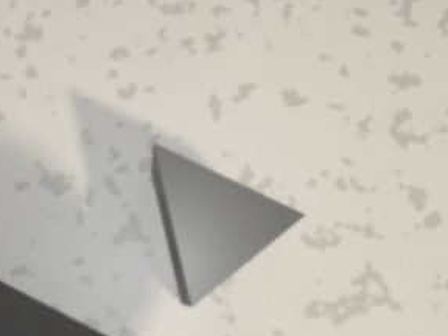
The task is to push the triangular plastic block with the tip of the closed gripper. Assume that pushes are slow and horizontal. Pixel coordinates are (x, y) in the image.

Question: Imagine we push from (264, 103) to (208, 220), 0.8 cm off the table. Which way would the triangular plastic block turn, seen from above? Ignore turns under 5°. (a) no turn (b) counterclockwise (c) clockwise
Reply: a
